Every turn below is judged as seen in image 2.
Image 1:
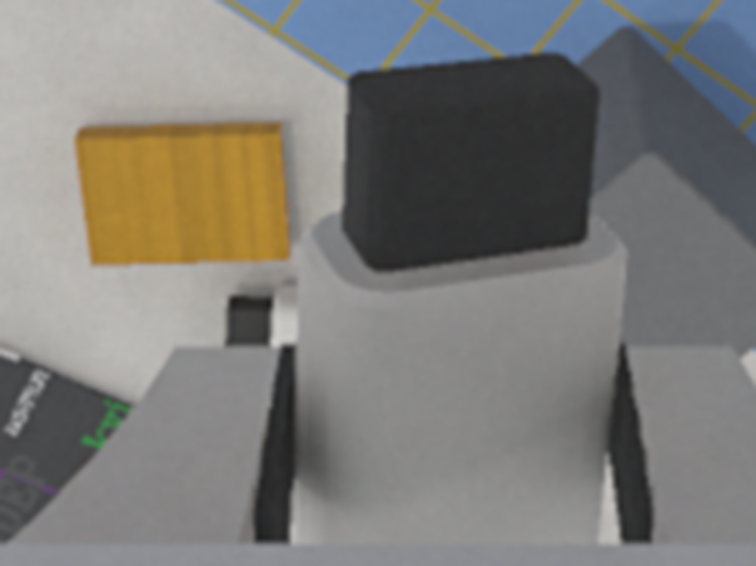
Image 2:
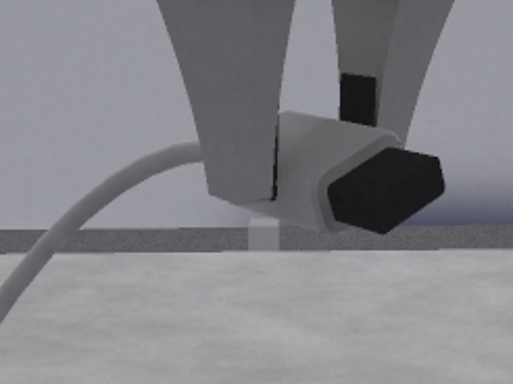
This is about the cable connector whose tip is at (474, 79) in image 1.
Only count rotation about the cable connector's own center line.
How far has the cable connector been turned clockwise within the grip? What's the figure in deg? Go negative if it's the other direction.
-21.3

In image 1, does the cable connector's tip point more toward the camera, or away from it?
Toward

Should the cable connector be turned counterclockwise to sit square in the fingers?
No
